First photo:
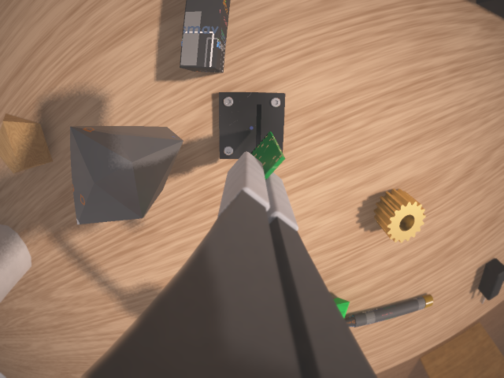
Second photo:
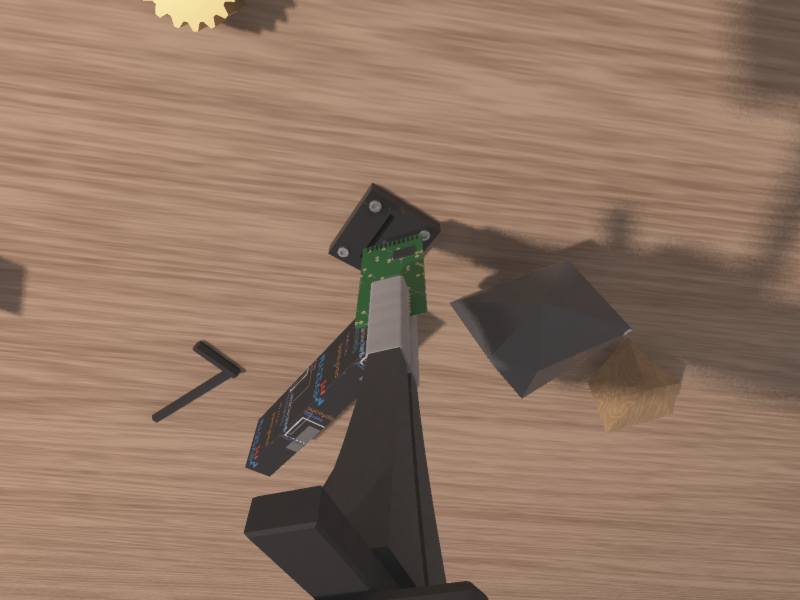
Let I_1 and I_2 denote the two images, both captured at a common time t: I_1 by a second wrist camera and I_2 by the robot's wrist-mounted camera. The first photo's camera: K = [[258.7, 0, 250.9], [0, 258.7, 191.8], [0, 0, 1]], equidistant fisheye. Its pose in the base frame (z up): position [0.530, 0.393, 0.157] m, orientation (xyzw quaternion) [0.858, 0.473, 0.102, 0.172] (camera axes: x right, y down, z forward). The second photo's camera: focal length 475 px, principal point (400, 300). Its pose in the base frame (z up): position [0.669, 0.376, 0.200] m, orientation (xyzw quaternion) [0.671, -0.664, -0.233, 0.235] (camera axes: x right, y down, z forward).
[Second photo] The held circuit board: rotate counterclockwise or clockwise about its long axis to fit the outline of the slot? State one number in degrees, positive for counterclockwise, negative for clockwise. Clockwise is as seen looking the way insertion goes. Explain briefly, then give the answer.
Across its leading end, its midline runs from (363, 250) to (421, 234)
Matched to the slot, that would run from (376, 263) to (409, 220)
So it's rolled about 39° clockwise
=> 39
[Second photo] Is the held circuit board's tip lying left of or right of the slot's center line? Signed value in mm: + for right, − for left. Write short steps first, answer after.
Leading end at (392, 242), slot at (377, 237)
Gap along the axis ≈ 15.5 mm
Pushed straight in, it lands at (392, 224)
Its miss has a component of 15.2 px right
Scale that way ≈ 2.15 px/mm
Offset = 15.2 / 2.15 = 7.1 mm
=> 7.1
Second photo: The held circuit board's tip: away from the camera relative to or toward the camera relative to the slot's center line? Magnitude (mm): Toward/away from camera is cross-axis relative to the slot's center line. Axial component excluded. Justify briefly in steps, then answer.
Leading end at (392, 242), slot at (377, 237)
Gap along the axis ≈ 15.5 mm
Pushed straight in, it lands at (392, 224)
Its miss has a component of 13.6 px toward the camera
Scale that way ≈ 1.87 px/mm
Offset = 13.6 / 1.87 = 7.3 mm
=> toward, 7.3 mm
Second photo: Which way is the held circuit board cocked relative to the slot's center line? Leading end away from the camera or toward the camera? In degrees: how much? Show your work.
If it were straight, the held circuit board would be seen about 32° from end-on
It's seen about 32° from end-on
Its rear end leans 32 - 32 = 0°
=> 0°
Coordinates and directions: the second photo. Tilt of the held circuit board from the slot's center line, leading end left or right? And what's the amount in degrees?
0°
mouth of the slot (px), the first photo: (258, 127)
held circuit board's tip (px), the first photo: (254, 150)
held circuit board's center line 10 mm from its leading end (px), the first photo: (255, 155)
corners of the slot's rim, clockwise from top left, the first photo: (256, 104), (261, 104), (260, 150), (255, 150)
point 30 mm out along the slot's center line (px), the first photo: (261, 137)
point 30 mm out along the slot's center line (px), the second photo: (374, 274)
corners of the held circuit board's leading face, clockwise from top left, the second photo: (363, 248), (421, 233), (422, 236), (364, 251)
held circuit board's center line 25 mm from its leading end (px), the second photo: (391, 276)
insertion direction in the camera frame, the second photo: [0.00, -0.62, 0.78]
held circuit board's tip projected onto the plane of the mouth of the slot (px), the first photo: (254, 144)
